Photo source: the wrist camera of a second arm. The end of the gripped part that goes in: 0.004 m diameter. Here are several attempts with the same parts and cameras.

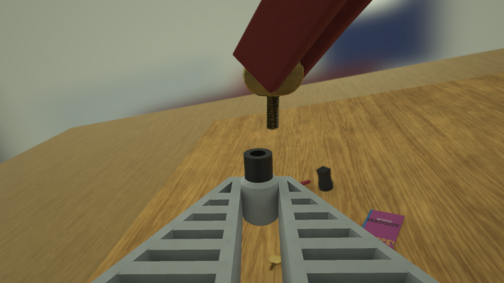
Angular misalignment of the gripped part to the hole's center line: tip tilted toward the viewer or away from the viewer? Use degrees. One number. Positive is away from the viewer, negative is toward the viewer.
+2
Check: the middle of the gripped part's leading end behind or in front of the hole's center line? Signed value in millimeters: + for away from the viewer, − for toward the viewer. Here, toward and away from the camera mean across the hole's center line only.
-2.6

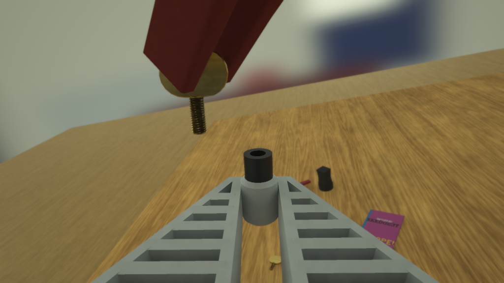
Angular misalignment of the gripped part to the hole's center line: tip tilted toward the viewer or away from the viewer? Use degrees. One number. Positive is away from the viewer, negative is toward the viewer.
+1
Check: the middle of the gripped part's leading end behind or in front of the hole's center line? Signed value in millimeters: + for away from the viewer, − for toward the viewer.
-9.7

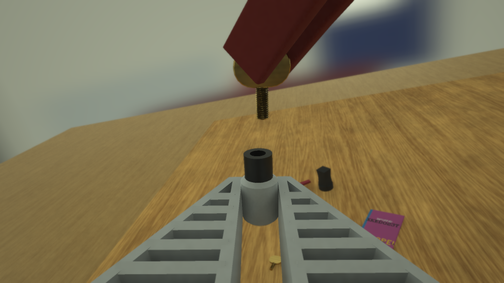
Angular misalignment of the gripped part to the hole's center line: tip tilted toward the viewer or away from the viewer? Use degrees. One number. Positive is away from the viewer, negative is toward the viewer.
+2
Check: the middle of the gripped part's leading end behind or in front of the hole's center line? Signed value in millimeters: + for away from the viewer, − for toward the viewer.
+2.7

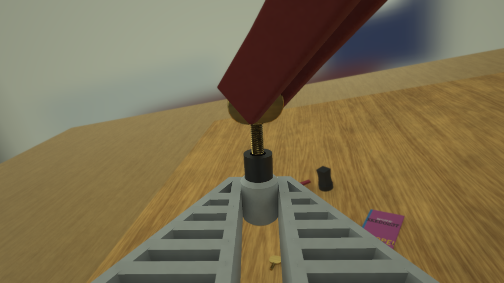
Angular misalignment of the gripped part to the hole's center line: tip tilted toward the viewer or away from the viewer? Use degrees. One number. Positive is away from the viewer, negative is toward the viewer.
0
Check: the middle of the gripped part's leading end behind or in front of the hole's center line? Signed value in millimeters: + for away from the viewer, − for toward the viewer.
0.0

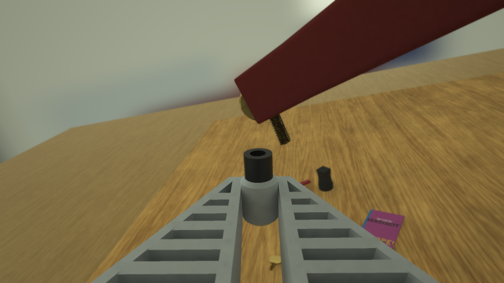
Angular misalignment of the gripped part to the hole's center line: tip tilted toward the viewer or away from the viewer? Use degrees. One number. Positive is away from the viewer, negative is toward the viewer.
-1
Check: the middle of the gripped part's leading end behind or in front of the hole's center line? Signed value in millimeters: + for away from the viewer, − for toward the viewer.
+2.5

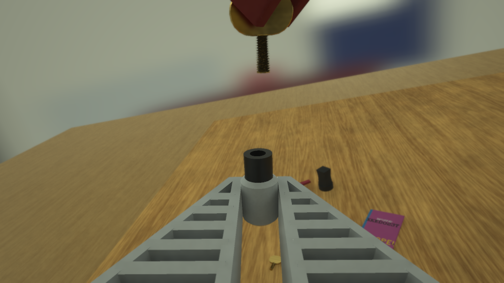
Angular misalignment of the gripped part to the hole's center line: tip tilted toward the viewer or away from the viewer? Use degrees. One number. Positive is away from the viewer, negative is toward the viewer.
0
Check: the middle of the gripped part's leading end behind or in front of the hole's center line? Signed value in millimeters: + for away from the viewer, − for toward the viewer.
-1.9

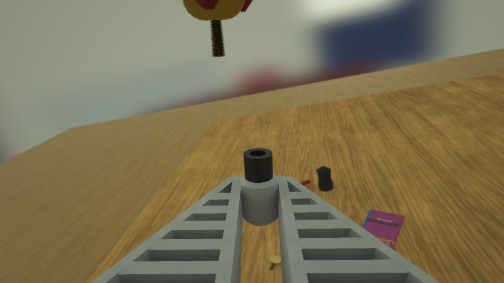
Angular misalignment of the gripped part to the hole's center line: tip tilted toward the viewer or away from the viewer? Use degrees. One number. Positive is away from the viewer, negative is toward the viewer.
+5
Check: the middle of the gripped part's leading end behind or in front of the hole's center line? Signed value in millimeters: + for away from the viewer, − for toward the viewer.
+3.3

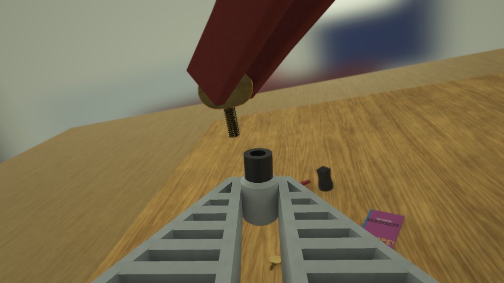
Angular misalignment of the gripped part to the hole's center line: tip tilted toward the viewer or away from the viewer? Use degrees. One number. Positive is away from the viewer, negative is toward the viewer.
+3
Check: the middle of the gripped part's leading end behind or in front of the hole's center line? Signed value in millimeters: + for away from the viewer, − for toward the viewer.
+4.8
